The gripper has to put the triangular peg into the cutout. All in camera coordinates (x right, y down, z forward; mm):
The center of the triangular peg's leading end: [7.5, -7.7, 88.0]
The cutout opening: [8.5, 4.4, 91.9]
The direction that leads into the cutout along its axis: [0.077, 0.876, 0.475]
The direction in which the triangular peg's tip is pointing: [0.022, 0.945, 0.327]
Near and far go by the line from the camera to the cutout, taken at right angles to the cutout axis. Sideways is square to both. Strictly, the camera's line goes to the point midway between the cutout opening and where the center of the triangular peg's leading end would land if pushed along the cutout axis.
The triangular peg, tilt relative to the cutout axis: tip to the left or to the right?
left
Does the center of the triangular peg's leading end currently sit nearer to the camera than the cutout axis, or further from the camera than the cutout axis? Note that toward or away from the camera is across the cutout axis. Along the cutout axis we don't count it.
further
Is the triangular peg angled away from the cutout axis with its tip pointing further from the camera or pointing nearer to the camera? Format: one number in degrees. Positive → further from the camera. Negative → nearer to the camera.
-10
